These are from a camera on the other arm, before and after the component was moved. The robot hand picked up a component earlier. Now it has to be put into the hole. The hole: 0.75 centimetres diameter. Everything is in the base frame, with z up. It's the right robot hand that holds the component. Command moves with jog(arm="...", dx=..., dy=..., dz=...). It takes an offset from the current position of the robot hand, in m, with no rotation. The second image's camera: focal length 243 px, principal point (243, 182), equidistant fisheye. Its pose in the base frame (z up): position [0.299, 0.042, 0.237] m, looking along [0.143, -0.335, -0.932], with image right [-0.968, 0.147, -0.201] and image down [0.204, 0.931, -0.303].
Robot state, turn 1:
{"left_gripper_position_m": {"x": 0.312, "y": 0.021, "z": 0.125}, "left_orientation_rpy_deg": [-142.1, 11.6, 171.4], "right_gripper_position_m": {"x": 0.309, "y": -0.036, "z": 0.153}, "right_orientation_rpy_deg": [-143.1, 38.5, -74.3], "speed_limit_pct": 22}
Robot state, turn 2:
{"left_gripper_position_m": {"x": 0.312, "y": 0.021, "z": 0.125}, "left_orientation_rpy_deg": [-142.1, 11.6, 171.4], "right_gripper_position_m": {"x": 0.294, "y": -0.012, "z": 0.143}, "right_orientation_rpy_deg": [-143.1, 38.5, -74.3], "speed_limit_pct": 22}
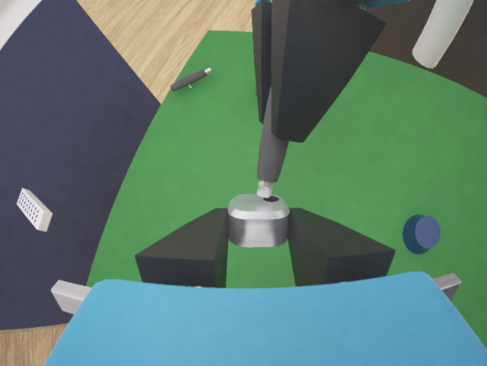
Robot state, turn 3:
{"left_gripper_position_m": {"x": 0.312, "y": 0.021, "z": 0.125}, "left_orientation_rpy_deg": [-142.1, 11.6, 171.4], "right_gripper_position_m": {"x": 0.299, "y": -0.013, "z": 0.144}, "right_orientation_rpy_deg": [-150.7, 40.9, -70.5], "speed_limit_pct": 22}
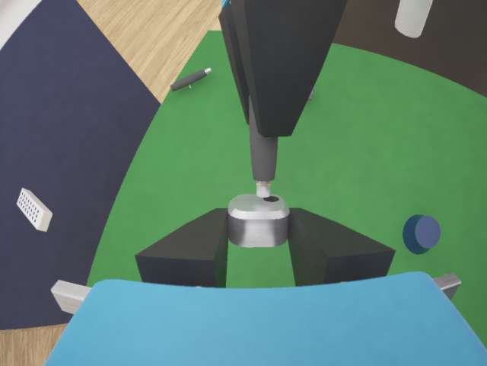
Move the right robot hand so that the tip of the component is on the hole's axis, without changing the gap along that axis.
jog(arm="right", dx=-0.003, dy=0.000, dz=-0.001)
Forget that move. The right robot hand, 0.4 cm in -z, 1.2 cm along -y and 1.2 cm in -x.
jog(arm="right", dx=-0.012, dy=-0.012, dz=-0.004)
